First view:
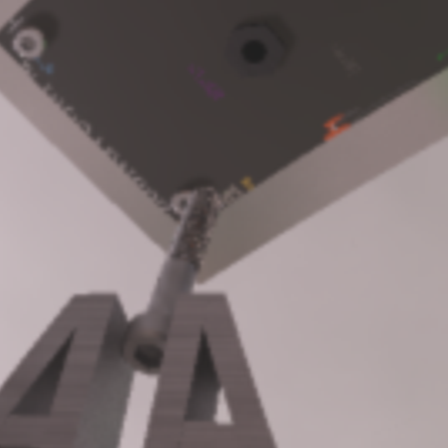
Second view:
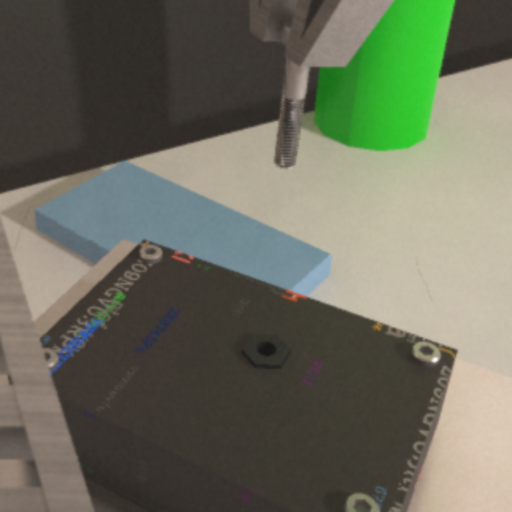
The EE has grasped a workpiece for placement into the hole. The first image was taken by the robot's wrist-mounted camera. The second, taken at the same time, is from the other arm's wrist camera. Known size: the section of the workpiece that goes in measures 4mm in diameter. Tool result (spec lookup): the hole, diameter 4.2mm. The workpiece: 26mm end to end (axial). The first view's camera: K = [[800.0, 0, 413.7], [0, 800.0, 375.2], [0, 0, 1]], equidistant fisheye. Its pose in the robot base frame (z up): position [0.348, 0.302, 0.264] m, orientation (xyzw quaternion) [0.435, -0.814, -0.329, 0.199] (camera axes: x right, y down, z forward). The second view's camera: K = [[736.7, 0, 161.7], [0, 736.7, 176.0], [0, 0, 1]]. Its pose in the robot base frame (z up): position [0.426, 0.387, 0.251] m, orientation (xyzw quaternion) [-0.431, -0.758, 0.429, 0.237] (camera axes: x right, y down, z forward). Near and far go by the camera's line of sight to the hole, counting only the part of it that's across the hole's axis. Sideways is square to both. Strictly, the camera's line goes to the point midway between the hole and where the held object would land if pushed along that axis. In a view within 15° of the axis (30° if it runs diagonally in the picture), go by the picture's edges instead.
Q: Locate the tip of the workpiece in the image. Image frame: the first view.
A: (205, 200)
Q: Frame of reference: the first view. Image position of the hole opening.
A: (254, 51)
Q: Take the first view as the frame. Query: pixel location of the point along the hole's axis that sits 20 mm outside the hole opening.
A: (235, 103)
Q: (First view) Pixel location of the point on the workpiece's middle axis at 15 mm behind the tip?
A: (176, 281)
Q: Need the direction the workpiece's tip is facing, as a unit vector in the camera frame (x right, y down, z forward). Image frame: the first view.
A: [0.01, -0.72, 0.70]
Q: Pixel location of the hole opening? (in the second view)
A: (266, 348)
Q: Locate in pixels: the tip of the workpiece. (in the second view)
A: (284, 163)
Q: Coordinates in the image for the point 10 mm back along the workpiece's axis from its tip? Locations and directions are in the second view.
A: (291, 114)
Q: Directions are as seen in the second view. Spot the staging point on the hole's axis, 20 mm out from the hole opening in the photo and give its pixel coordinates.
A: (272, 273)
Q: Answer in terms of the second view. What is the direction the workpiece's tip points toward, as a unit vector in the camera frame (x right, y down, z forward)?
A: [-0.02, 0.84, 0.55]
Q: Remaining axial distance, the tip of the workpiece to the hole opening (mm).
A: 44.9 mm
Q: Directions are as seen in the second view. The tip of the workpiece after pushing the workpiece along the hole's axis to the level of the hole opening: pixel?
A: (268, 347)
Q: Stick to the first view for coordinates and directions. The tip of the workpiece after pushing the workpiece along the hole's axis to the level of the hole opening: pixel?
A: (254, 55)
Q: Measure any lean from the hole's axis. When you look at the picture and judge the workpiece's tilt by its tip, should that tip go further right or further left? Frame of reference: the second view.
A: The tip should go further right.
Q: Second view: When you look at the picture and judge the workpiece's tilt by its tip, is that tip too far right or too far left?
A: The tip is too far left.
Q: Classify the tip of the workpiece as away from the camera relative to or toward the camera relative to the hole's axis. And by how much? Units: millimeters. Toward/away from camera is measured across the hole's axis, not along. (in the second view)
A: 0.4 mm away
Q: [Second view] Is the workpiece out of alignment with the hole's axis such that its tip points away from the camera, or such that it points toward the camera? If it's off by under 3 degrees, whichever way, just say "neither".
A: neither
